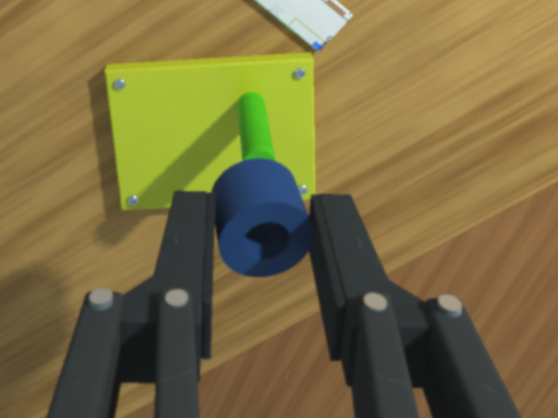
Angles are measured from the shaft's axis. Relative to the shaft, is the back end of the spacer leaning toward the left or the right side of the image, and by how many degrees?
Toward the right side, 6.1 degrees
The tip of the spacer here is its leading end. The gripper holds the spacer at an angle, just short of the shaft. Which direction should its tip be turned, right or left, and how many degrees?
Right, 6.1 degrees
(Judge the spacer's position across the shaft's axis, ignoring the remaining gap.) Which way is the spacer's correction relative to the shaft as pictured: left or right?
Right
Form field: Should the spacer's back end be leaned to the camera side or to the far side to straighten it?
The back end should be leaned 7.9° to the camera side.
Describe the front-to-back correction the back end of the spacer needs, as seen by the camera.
Leaning toward the camera
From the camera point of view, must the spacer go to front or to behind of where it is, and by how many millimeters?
To behind, 5 mm
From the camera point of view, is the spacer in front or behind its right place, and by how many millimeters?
In front, 5 mm
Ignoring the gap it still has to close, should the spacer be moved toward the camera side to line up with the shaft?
No
